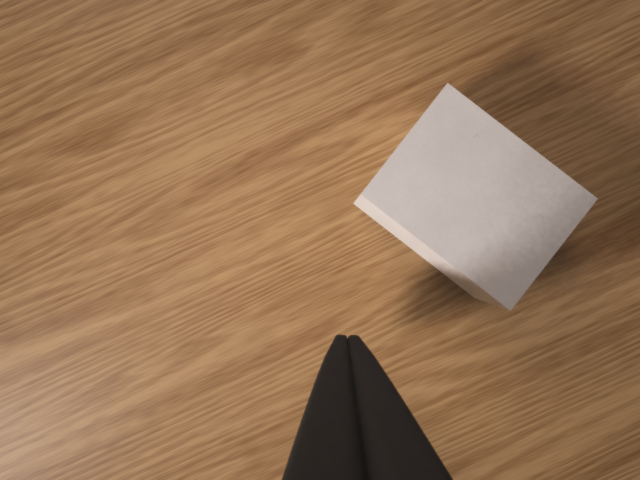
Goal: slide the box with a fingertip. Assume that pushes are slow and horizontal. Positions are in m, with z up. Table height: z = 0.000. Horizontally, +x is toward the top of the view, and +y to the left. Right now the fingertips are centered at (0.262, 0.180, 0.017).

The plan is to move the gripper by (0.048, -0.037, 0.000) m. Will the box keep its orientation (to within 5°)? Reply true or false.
true

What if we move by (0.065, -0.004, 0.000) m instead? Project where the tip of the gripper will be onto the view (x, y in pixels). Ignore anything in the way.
(357, 164)

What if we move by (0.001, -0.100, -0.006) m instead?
(624, 346)

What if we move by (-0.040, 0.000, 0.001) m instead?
(347, 473)
